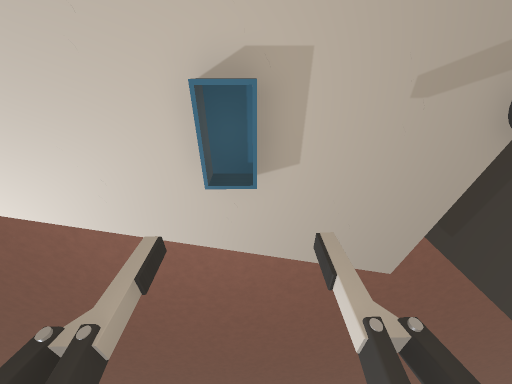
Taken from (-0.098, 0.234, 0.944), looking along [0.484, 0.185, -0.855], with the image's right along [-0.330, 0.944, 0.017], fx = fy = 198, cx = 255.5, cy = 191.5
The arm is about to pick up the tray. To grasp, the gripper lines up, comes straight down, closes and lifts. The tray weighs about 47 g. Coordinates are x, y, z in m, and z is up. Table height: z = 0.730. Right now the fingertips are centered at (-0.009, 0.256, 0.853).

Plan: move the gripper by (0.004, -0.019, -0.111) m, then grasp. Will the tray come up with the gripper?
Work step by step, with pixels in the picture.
Open fingertips: (185, 167) and (271, 166)
Their height above the table: 0.012 m
Way in: clear.
The fingers overlap it by 0.021 m from their tips.
Width at the pads: 0.055 m
Once gripped, the pads press on it head-on.
Weight: about 47 g
Center of mass: (229, 136), 0.034 m horizontally from the middle of where it's gripped
The pads can hold that.
Answer: Yes.

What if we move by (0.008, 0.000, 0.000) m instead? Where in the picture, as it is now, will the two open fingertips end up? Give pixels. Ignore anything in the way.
(163, 252) and (308, 248)

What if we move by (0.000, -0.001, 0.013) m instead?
(154, 260) and (319, 256)

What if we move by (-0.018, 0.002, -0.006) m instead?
(174, 217) and (328, 214)

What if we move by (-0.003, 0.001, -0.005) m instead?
(170, 235) and (316, 232)
